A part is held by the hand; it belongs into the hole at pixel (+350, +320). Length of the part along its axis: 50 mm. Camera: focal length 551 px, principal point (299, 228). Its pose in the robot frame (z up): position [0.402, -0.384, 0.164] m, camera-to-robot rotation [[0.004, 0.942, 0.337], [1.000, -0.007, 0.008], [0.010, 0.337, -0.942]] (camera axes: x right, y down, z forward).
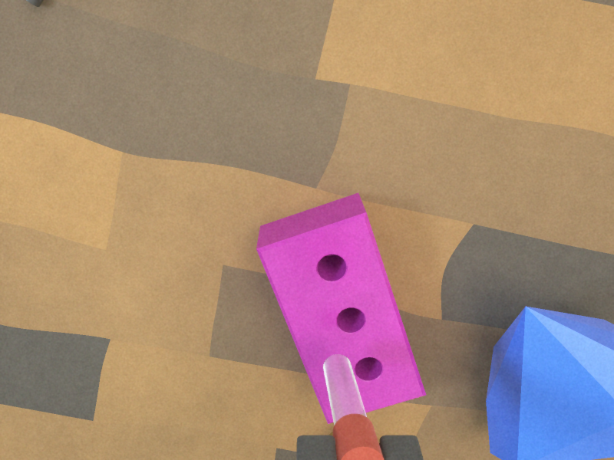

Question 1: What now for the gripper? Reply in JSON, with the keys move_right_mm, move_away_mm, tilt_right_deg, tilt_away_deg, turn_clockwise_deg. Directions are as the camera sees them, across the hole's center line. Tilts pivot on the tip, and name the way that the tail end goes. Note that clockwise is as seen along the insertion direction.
{"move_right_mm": 6.9, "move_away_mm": -6.5, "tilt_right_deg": -3, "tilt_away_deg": 6, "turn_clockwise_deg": 0}
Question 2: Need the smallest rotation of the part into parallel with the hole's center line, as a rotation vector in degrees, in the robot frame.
[2, 6, 0]
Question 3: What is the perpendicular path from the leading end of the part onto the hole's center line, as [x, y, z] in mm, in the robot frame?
[-7.6, 5.8, 0.0]
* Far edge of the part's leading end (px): (338, 376)
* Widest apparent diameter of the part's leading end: 25 px
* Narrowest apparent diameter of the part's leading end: 23 px
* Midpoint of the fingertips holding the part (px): (356, 449)
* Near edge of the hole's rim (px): (349, 308)
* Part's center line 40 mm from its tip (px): (355, 441)
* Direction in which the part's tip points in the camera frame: [-0.05, -0.23, 0.97]
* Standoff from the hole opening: 15 mm
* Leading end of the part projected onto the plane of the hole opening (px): (333, 340)
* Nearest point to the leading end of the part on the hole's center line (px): (355, 344)
